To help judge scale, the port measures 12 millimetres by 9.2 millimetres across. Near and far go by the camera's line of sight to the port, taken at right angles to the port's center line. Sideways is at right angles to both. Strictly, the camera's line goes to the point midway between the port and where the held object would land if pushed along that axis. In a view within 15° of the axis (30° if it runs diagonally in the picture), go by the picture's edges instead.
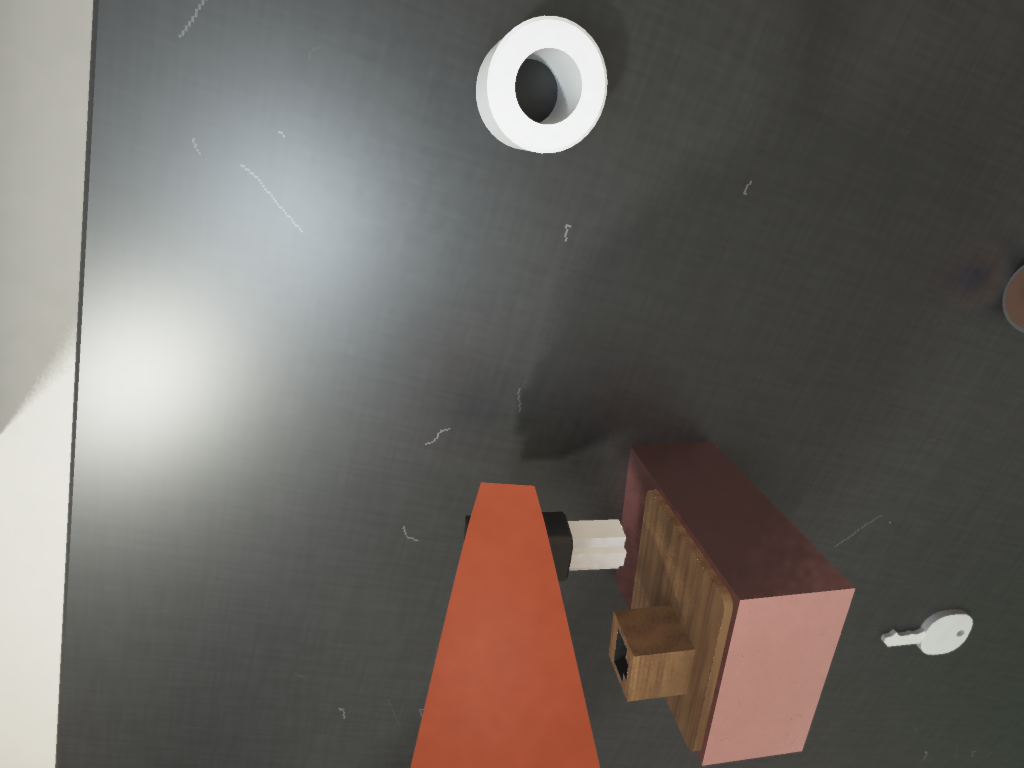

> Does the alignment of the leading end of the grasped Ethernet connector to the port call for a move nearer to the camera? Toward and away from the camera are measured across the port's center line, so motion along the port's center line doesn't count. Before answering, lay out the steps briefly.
Tip at [619, 543], port at [620, 655]
Gap along the axis ≈ 0.4 mm
Pushed straight in, it lands at [620, 543]
Its miss has a component of 17.6 px nearer to the camera
Scale that way ≈ 1.11 px/mm
Offset = 17.6 / 1.11 = 15.9 mm
=> no

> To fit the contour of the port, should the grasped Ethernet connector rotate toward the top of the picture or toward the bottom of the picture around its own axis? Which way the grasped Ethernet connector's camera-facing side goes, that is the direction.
up

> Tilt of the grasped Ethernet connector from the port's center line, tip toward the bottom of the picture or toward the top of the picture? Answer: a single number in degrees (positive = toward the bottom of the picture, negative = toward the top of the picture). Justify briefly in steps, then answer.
Tip at [619, 543]
10 mm back along its center line: [583, 545]
If it were straight, that would be at [583, 546]
The difference has a component of 1.6 px toward the top of the picture
At about 3.84 px/mm, that's 1.6 / 3.84 = 0.4 mm
Its tail end leans asin(0.4 / 10) = 2° that way, so its tip points toward the bottom of the picture
=> 2

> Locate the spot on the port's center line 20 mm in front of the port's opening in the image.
[550, 663]
